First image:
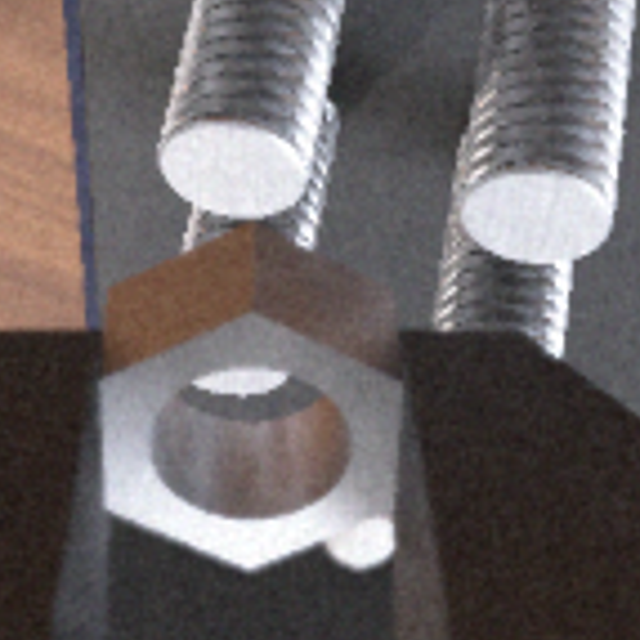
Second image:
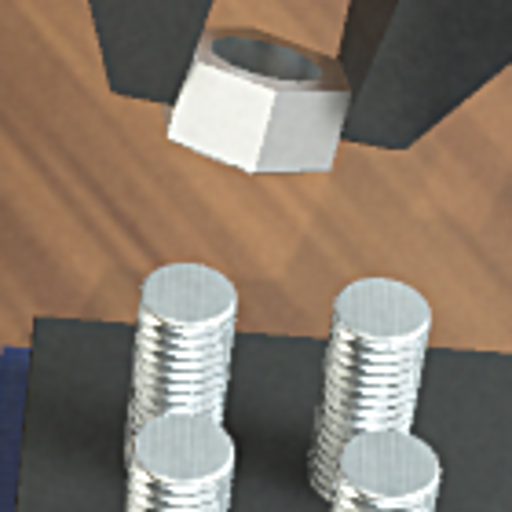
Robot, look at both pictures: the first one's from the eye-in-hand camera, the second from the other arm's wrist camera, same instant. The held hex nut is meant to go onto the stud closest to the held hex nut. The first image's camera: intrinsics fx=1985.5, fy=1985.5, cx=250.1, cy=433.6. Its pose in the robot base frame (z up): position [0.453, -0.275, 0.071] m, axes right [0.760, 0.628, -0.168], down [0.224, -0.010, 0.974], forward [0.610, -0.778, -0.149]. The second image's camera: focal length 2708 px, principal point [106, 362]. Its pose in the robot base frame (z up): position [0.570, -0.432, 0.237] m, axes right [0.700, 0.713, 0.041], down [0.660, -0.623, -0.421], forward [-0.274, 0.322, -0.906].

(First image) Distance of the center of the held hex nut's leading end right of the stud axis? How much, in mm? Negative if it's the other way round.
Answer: 2.7

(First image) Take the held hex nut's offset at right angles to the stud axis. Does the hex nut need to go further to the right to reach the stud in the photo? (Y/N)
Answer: N

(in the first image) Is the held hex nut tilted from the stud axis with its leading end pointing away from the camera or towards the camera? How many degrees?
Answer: away, 19°

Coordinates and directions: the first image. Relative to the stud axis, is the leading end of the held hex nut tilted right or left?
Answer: left

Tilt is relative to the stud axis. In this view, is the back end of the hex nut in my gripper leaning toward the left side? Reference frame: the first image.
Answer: No

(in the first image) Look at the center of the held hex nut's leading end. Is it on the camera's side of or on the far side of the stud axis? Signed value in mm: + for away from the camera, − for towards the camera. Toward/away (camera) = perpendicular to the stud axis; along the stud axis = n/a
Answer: -4.0
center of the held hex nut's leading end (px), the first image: [250, 349]
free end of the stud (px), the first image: [231, 173]
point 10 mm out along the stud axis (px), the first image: [195, 333]
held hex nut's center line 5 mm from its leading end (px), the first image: [250, 420]
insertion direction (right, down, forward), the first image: [0.17, -0.84, 0.51]
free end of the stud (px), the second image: [188, 292]
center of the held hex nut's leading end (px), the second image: [243, 140]
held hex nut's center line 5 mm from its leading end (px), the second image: [259, 80]
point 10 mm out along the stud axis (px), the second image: [199, 196]
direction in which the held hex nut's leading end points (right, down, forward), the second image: [-0.23, 0.88, 0.41]
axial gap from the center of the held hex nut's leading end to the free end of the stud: 12.9 mm
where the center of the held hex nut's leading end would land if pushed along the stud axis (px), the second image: [228, 265]
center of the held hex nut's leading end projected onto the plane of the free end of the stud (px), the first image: [294, 135]

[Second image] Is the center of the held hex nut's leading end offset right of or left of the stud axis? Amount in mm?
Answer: right, 2.9 mm

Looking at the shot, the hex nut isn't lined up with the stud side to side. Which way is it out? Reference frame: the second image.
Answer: Right
